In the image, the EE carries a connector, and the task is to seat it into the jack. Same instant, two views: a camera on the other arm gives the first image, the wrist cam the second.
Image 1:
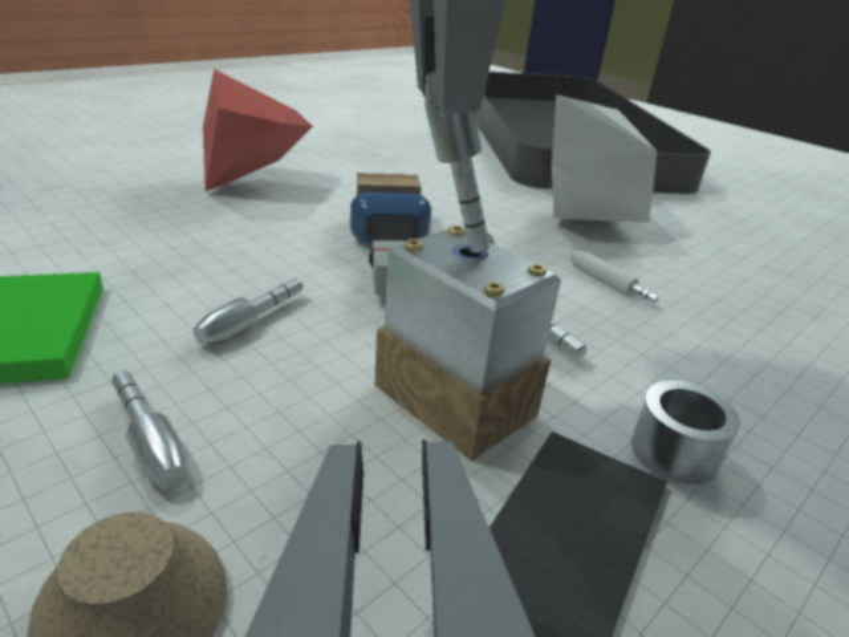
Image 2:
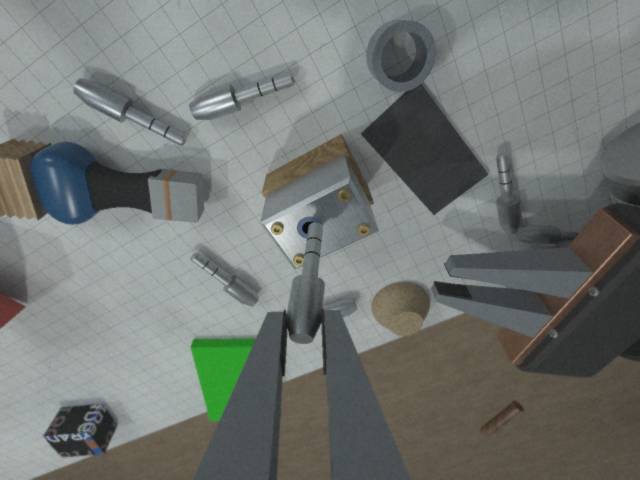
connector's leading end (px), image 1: (480, 250)
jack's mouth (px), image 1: (470, 252)
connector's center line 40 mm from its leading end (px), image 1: (451, 118)
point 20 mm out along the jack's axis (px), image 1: (478, 190)
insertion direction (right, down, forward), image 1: [-0.07, 0.84, 0.54]
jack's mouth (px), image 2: (309, 228)
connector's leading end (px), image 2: (316, 226)
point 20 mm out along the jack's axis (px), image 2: (310, 253)
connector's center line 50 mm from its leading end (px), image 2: (302, 332)
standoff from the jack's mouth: 2 mm
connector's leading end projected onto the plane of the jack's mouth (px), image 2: (316, 223)
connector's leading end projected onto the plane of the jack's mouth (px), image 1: (479, 256)

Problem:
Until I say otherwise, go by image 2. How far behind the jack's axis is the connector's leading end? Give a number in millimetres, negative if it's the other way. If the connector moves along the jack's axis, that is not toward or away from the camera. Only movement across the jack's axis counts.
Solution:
-2

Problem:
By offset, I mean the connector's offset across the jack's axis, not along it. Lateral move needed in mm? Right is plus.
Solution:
-3 mm

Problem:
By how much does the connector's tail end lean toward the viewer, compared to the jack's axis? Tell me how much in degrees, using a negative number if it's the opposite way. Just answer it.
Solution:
-17

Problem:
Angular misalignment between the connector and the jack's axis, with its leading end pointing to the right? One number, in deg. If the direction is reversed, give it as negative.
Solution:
7
